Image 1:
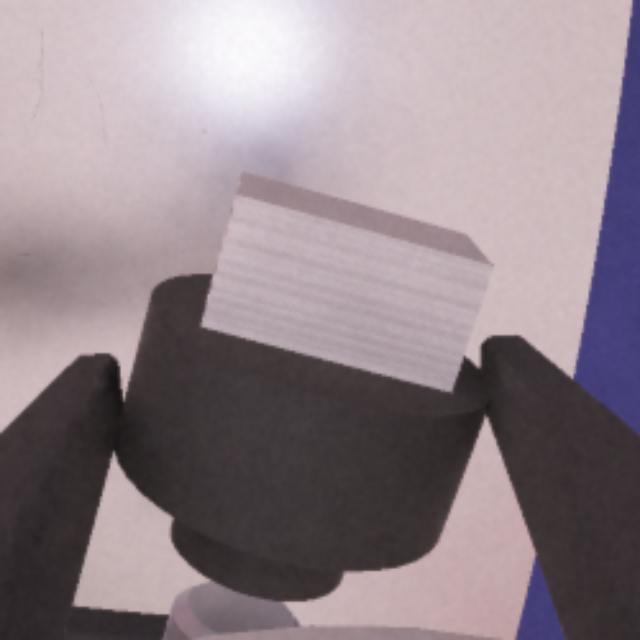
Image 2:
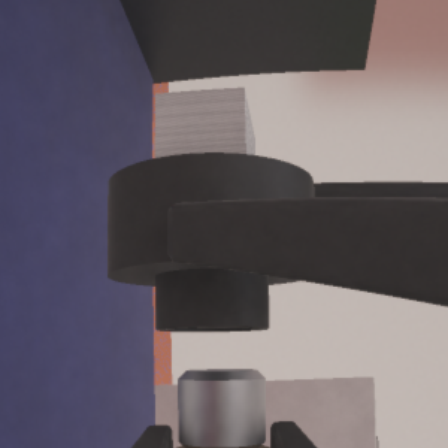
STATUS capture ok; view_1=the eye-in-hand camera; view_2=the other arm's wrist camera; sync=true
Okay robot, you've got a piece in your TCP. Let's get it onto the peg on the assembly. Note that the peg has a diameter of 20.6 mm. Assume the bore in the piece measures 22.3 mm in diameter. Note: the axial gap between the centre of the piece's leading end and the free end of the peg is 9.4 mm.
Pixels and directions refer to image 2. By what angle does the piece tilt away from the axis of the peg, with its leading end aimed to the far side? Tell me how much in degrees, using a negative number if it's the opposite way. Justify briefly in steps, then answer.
Leading end at (212, 329)
50 mm back along its center line: (210, 127)
If it were straight, that would be at (210, 126)
The difference has a component of 0.7 px to the far side
At about 1.41 px/mm, that's 0.7 / 1.41 = 0.5 mm
Its rear end leans asin(0.5 / 50) = 1° that way, so its leading end points to the near side
=> -1

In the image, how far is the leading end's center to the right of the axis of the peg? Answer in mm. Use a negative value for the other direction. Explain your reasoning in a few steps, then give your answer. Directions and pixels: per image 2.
Leading end at (212, 329), peg at (221, 369)
Gap along the axis ≈ 9.4 mm
Pushed straight on, it lands at (213, 370)
Its miss has a component of 8.4 px left
Scale that way ≈ 4.27 px/mm
Offset = 8.4 / 4.27 = 2.0 mm
=> -2.0

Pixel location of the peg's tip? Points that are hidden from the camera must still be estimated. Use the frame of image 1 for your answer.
(241, 610)

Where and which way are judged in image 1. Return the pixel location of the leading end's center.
(256, 552)

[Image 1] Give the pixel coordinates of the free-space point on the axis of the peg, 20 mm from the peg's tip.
(276, 497)

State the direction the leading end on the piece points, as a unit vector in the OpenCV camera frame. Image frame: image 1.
[-0.27, 0.94, 0.22]

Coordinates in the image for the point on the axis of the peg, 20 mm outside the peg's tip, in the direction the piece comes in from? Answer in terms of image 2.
(220, 284)

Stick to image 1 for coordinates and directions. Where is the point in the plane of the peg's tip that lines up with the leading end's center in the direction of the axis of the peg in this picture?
(240, 603)
